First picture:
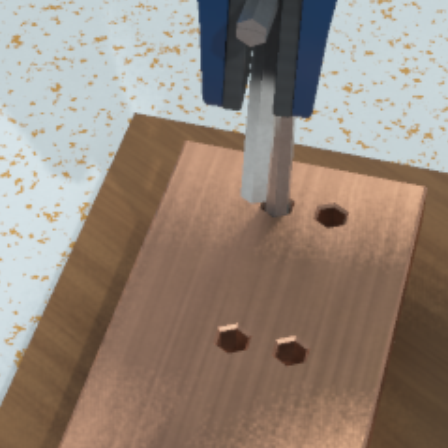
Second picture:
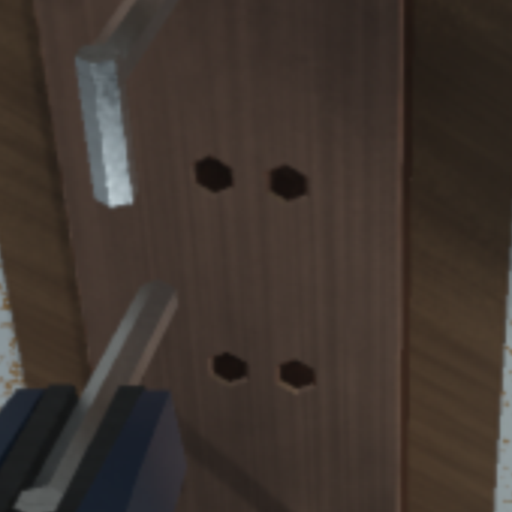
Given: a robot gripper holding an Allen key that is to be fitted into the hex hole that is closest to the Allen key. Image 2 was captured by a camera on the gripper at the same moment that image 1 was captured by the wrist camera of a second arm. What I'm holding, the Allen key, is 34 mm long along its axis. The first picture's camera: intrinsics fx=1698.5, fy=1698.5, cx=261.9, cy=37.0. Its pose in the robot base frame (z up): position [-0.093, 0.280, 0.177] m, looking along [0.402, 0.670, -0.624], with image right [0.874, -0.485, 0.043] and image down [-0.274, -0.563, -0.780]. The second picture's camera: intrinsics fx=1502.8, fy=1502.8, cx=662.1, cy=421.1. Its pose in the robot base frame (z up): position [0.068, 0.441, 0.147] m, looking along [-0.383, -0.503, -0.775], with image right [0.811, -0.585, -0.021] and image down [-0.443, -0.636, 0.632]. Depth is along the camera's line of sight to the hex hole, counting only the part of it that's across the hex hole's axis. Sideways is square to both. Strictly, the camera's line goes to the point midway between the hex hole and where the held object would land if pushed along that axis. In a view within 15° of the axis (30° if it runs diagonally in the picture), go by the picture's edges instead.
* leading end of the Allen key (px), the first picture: (254, 195)
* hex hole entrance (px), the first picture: (232, 338)
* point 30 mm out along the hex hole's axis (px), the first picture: (240, 167)
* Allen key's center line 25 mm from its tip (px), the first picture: (269, 26)
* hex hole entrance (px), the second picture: (212, 177)
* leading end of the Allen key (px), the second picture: (160, 294)
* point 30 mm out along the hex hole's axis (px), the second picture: (126, 347)
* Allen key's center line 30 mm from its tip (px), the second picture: (51, 503)
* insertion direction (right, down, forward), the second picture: [0.02, -0.63, 0.77]
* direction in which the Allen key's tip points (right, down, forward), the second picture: [0.00, -0.59, 0.81]
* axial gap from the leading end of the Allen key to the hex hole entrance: 24 mm
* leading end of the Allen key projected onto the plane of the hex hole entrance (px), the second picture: (225, 163)
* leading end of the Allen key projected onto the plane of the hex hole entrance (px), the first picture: (247, 330)
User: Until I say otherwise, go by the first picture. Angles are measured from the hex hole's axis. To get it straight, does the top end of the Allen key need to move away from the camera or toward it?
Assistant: Toward
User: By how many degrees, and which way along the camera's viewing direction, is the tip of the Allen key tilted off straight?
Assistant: 3° toward the camera
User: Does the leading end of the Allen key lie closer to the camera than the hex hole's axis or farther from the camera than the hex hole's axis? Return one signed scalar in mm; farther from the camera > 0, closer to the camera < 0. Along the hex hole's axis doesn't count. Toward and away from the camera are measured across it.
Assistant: 2
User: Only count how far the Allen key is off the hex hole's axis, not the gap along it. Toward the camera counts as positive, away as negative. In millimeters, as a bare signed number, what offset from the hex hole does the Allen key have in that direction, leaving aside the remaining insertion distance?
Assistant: -2
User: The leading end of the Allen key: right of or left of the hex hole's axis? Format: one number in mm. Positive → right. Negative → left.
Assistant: 2
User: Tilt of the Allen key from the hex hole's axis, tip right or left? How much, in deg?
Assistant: left, 1°
